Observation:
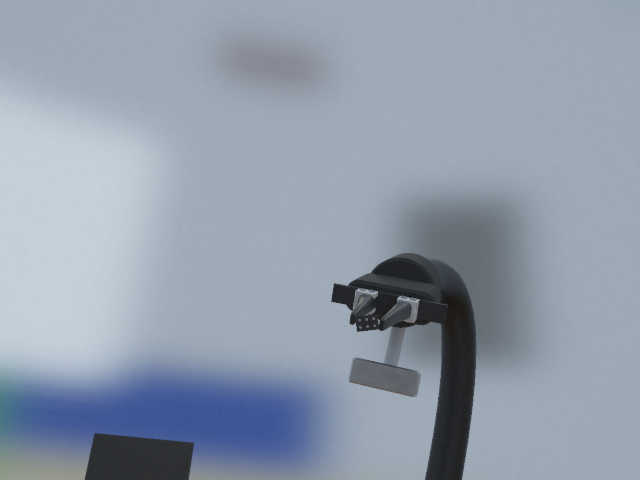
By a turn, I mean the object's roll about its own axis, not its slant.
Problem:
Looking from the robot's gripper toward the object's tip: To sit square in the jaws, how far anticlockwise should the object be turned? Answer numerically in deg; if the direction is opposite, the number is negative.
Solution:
18
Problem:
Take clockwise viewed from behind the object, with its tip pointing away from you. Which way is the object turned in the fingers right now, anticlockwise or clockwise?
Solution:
Clockwise
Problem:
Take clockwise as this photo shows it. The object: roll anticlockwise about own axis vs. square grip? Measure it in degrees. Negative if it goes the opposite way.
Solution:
18
